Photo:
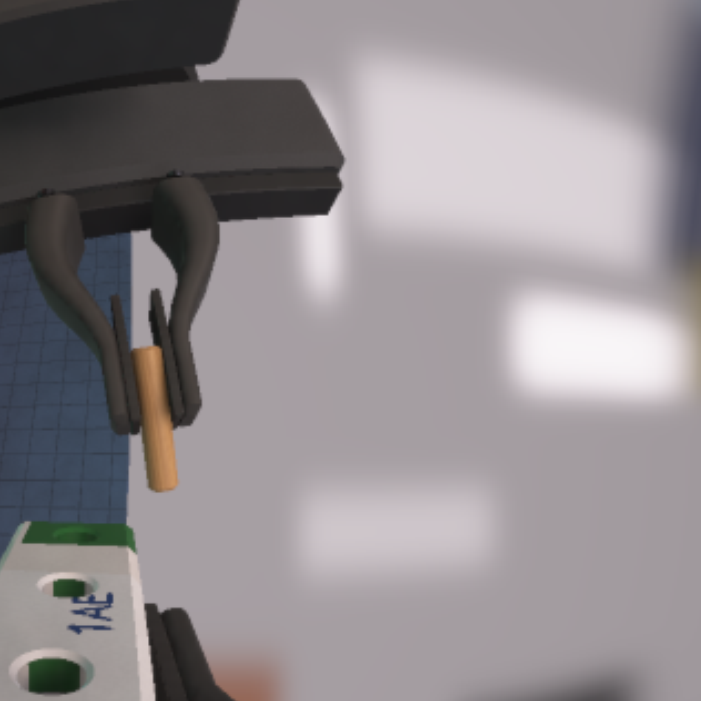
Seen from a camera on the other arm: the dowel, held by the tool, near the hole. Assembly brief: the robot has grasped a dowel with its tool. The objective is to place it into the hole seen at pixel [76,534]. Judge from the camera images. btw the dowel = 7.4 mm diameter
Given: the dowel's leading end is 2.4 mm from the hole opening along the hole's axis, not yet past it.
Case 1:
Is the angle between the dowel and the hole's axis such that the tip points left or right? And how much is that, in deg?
9 deg right
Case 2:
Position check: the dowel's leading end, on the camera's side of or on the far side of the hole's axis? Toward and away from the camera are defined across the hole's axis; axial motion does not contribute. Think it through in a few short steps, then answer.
Tip at (163, 488), hole at (76, 534)
Gap along the axis ≈ 2.4 mm
Pushed straight in, it lands at (163, 498)
Its miss has a component of 38.2 px away from the camera
Scale that way ≈ 1.36 px/mm
Offset = 38.2 / 1.36 = 28.1 mm
Final answer: Far side
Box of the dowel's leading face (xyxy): [152, 485, 175, 492]
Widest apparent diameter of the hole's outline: 40 px
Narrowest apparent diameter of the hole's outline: 13 px
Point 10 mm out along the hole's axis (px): (77, 482)
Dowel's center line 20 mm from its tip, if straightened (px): (166, 404)
